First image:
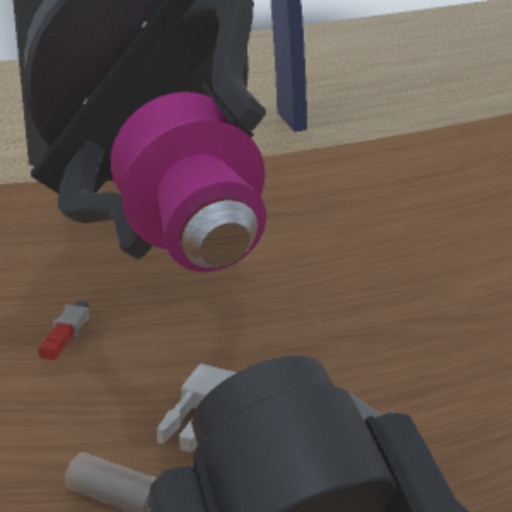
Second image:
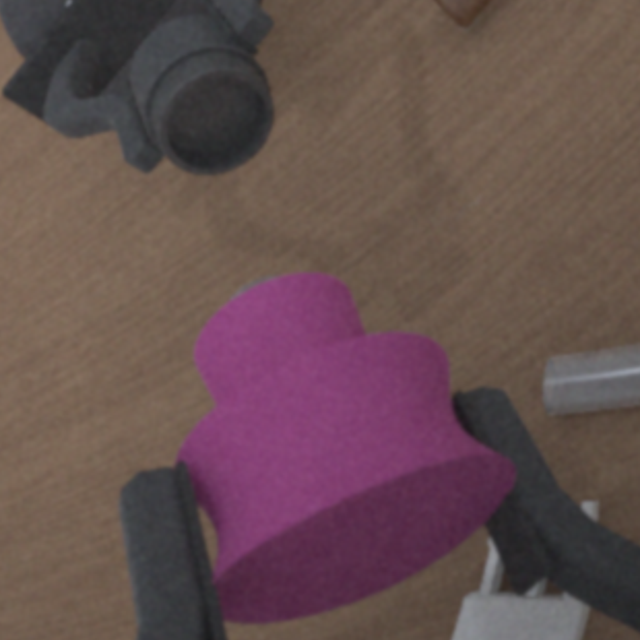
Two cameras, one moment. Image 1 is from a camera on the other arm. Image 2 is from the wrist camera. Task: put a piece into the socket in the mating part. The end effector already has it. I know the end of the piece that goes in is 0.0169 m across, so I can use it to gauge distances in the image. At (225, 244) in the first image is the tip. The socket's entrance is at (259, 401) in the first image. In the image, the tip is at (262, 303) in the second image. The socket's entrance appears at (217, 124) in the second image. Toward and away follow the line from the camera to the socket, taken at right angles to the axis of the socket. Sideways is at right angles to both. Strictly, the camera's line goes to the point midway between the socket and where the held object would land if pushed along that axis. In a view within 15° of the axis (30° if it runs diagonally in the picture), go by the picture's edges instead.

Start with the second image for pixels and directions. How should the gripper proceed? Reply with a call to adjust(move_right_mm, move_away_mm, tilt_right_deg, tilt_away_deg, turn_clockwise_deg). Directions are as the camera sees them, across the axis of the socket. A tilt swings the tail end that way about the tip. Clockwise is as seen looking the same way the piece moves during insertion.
adjust(5.7, -5.6, -1, -6, 0)
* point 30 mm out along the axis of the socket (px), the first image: (207, 276)
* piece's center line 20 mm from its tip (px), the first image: (199, 196)
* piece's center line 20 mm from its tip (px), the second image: (308, 411)
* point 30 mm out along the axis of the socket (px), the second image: (265, 216)
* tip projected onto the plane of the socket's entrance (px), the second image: (200, 161)
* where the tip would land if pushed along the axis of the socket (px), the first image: (299, 399)
